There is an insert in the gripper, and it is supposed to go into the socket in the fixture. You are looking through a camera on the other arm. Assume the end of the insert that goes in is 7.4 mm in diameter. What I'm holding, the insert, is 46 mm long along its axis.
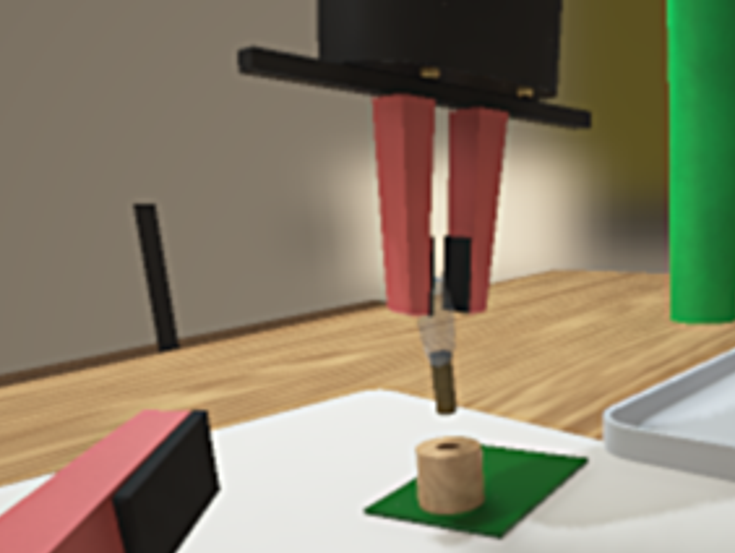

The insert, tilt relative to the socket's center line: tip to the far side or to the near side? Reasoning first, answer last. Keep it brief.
If it were straight, the insert would be seen about 74° from end-on
It's seen about 66° from end-on
Its back end leans 74 - 66 = 8° to the near side, so its tip points to the far side
Answer: Far side
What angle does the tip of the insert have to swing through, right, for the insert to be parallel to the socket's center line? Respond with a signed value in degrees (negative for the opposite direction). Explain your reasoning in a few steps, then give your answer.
Tip at (446, 411)
30 mm back along its center line: (437, 328)
If it were straight, that would be at (440, 325)
The difference has a component of 3.5 px left
At about 3.06 px/mm, that's 3.5 / 3.06 = 1.1 mm
Its back end leans asin(1.1 / 30) = 2° that way, so its tip points right
Answer: -2
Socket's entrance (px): (448, 446)
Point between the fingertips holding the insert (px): (437, 312)
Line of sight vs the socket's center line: 71°
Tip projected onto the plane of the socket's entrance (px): (449, 442)
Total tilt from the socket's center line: 8°
